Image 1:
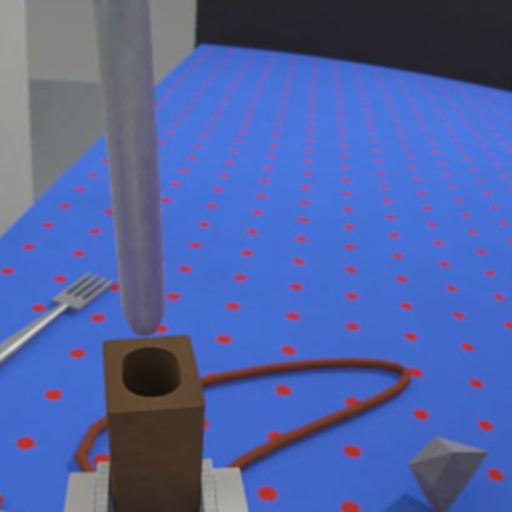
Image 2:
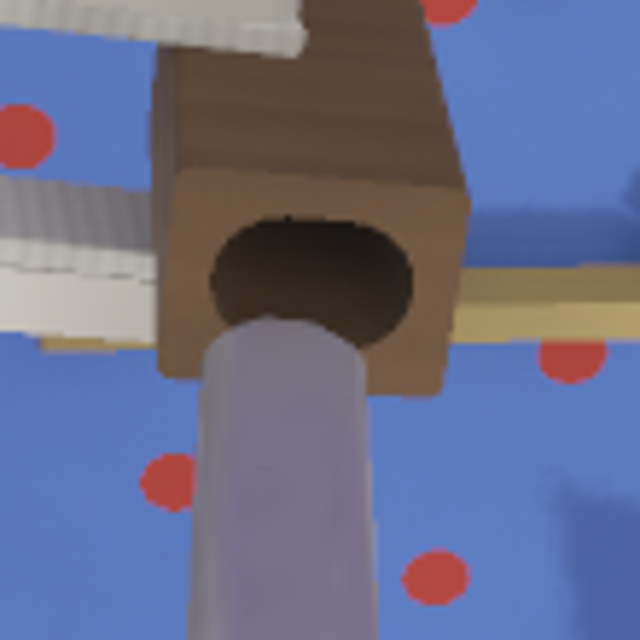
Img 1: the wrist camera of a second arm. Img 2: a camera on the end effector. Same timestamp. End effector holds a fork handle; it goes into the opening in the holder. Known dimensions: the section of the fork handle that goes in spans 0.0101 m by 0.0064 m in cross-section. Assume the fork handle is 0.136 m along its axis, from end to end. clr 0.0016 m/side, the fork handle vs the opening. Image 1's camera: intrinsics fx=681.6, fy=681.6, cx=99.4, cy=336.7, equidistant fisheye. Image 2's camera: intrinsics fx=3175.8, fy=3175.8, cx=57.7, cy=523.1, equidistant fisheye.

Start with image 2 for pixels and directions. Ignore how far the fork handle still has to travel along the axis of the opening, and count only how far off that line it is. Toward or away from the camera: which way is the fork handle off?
Toward the camera
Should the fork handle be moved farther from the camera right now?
Yes
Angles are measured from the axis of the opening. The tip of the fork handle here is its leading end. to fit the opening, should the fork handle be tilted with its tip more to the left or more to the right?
left
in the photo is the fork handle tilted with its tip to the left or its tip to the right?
right
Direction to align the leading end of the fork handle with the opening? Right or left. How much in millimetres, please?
2 mm right
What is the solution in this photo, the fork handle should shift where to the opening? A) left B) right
B
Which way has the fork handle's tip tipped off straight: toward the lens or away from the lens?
Away from the lens, by 2°.
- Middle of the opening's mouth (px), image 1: (150, 371)
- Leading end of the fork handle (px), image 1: (144, 323)
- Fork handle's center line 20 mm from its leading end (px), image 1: (136, 204)
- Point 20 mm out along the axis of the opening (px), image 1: (147, 263)
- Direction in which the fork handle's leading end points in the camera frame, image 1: [0.09, 0.78, 0.62]
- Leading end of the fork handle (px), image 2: (283, 347)
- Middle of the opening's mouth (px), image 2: (312, 285)
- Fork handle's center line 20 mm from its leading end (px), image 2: (283, 502)
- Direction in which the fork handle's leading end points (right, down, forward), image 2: [0.06, -0.48, 0.87]
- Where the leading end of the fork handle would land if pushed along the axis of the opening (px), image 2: (275, 267)
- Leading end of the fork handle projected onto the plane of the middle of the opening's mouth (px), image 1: (145, 381)
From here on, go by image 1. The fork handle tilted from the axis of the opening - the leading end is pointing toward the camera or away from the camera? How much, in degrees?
3 degrees away
